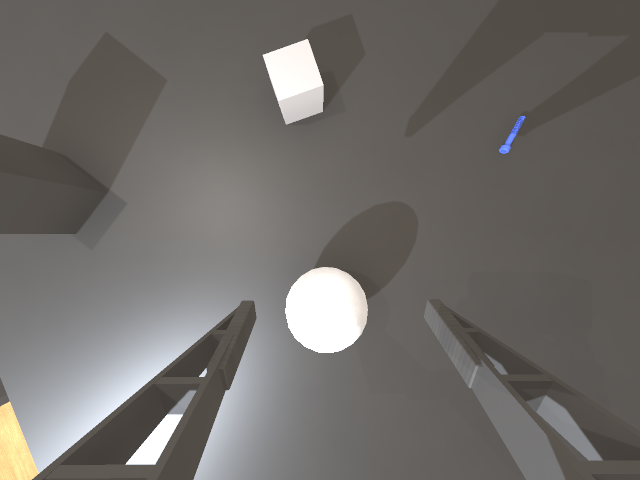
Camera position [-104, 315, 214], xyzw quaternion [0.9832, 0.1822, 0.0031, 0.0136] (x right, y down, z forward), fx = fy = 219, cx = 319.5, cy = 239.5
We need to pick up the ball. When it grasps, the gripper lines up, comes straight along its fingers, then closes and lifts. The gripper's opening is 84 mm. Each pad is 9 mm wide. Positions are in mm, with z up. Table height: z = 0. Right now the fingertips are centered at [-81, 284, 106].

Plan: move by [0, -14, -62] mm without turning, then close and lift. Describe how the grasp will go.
It's held firmly, and lifts cleanly.

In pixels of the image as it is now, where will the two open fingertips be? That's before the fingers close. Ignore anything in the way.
[272, 298] and [379, 297]

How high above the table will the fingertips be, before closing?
44 mm

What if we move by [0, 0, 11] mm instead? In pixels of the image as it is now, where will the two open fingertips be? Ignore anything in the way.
[248, 317] and [436, 316]

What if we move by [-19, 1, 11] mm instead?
[209, 301] and [398, 299]

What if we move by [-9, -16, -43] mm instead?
[252, 304] and [374, 303]

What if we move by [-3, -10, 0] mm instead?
[242, 325] and [411, 323]

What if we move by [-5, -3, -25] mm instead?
[257, 296] and [395, 295]

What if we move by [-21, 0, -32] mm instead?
[239, 280] and [370, 279]

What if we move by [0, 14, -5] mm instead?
[267, 281] and [430, 280]

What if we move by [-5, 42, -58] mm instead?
[291, 228] and [402, 228]
